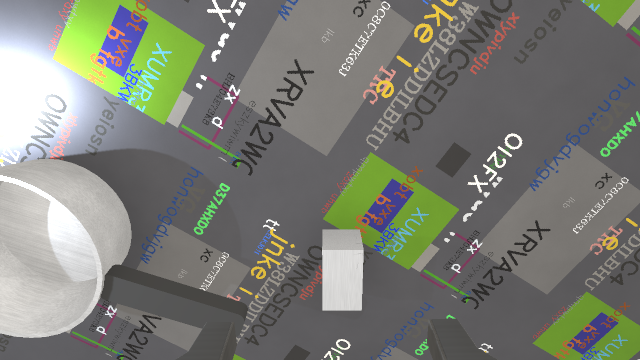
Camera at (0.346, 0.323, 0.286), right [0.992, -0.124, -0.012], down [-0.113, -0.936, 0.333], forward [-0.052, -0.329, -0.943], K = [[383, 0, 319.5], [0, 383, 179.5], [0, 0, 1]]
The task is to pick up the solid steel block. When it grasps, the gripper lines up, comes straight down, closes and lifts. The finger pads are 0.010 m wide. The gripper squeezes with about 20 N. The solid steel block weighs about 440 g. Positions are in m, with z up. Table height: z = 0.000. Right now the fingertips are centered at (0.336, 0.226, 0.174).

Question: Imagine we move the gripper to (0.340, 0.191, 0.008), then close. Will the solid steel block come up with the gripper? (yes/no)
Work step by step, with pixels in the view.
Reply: Open fingertips: (294, 221) and (381, 219)
Their height above the table: 0.008 m
Way in: clear.
Between the pads: nothing. They close 0.007 m to the side of it.
Answer: no
